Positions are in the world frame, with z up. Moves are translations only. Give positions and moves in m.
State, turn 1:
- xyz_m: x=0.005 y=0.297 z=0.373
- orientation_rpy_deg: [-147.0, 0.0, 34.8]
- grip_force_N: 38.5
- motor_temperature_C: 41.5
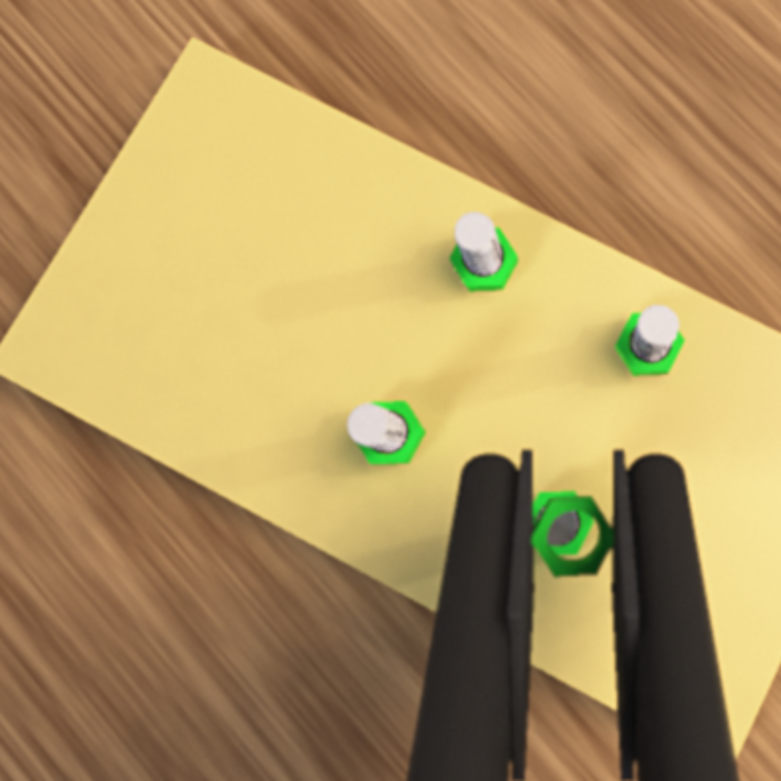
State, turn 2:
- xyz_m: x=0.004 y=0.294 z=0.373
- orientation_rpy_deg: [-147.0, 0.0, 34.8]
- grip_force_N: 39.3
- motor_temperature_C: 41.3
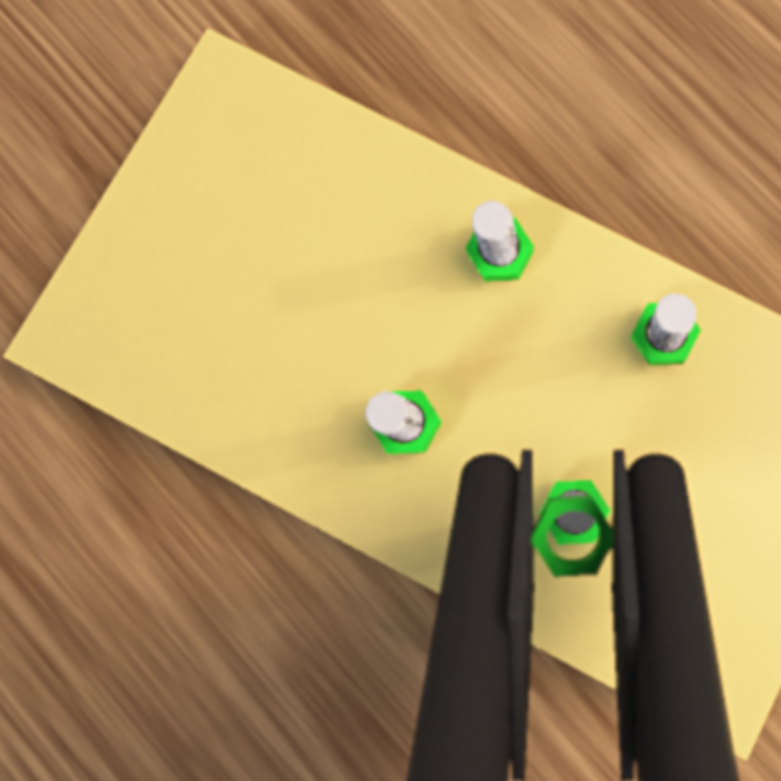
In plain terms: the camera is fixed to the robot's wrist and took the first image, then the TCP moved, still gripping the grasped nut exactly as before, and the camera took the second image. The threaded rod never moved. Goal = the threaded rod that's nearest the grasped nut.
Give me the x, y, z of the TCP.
x=0.004 y=0.294 z=0.373
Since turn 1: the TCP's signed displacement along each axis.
x=-0.001 y=-0.003 z=0.000
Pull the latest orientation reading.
[-147.0, 0.0, 34.8]
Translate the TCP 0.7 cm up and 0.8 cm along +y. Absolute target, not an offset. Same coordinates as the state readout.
x=0.004 y=0.302 z=0.380
